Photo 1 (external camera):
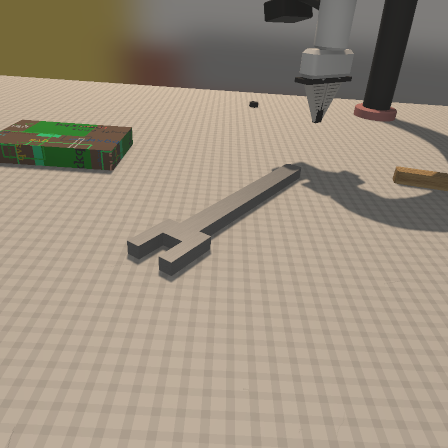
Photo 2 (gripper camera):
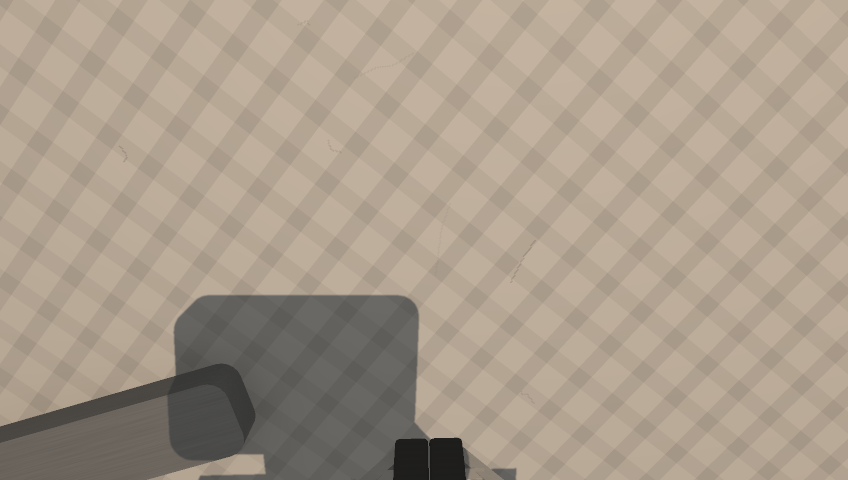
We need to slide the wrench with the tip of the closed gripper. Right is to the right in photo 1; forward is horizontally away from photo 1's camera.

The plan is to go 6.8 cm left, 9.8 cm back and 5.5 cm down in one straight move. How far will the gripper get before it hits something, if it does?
About 11.4 cm
